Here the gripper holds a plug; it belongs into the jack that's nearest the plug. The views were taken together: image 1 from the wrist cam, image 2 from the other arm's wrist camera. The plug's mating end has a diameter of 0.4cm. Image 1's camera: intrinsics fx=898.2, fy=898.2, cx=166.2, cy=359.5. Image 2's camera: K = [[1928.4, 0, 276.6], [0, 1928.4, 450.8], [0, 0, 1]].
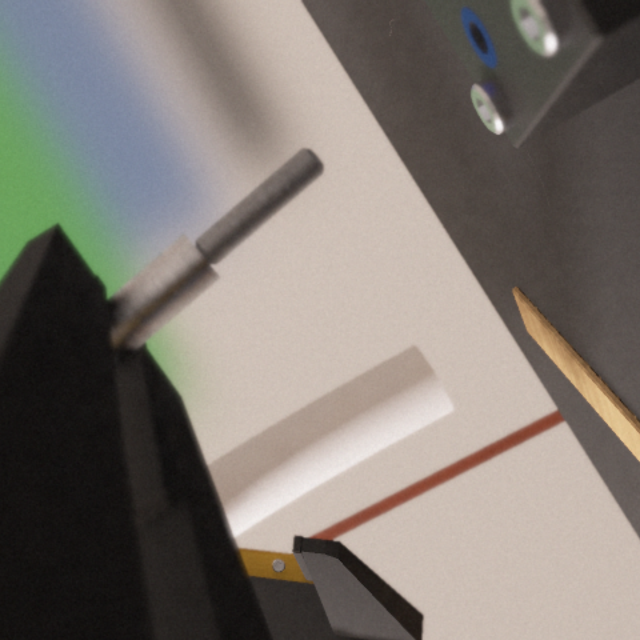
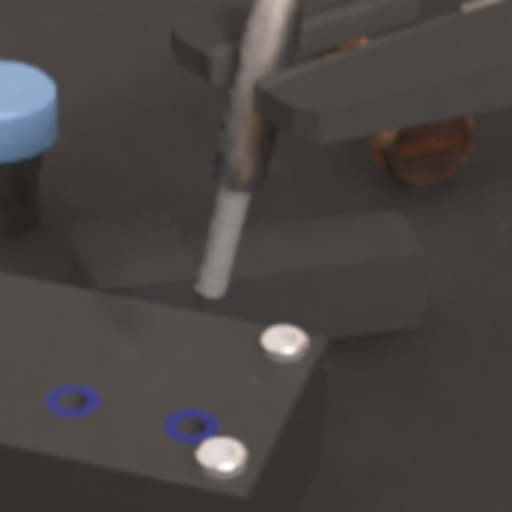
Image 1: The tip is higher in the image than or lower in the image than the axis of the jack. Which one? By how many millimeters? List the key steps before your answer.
Tip at [316, 157], jack at [478, 37]
Gap along the axis ≈ 22.7 mm
Pushed straight in, it lands at [490, 54]
Its miss has a component of 19.9 px down in the image
Scale that way ≈ 8.68 px/mm
Offset = 19.9 / 8.68 = 2.3 mm
So: 2.3 mm lower
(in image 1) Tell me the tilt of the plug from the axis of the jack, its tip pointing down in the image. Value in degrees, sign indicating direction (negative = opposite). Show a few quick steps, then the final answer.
Tip at [316, 157]
30 mm back along its center line: [128, 318]
If it were straight, that would be at [106, 283]
The difference has a component of 41.4 px down in the image
At about 8.02 px/mm, that's 41.4 / 8.02 = 5.2 mm
Its rear end leans asin(5.2 / 30) = 10° that way, so its tip points up in the image
So: -10
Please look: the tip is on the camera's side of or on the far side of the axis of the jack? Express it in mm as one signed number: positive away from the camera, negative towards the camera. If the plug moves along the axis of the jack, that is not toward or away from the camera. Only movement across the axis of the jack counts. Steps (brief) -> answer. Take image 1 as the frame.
Image 1: tip at [316, 157], jack at [478, 37]
Image 2: tip at [209, 292], jack at [191, 426]
Let g be the gap along the axis, d the offset away from image 1's camera, and s the offset downward in image 1
s ≈ 2.3 mm
In image 1 it looks 21.7 mm out along the axis: 0.96 g + 0.27 d = 21.7
In image 2 it looks 17.8 mm out along the axis: 0.8 g - 0.51 d - 0.32 s = 17.8
Solving: g = 22.8 mm, d = -0.6 mm
So: -0.6
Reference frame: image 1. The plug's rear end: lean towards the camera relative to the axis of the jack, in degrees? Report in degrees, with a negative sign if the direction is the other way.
5
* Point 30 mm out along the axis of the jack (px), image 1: [254, 172]
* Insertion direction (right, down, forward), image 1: [0.86, -0.49, -0.18]
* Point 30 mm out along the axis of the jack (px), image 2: [191, 243]
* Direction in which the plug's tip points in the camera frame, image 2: [-0.22, 0.76, 0.61]
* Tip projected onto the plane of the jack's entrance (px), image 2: [208, 428]
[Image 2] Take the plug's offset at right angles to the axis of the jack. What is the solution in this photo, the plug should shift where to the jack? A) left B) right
A
